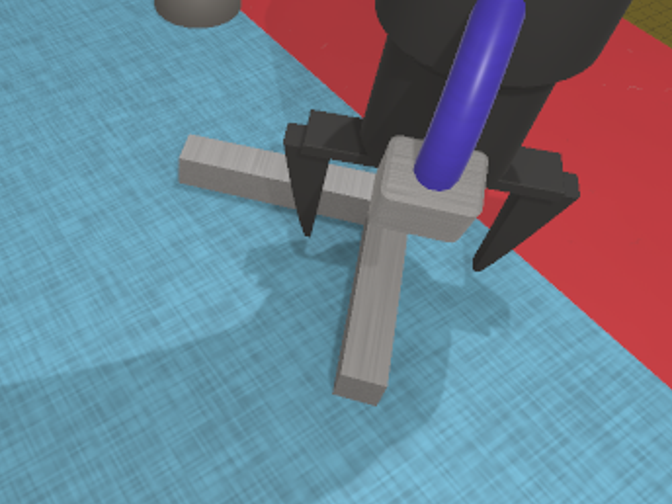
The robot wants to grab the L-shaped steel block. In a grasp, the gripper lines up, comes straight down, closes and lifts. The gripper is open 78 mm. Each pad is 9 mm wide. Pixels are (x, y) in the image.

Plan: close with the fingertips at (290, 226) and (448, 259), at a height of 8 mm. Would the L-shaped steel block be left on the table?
No.
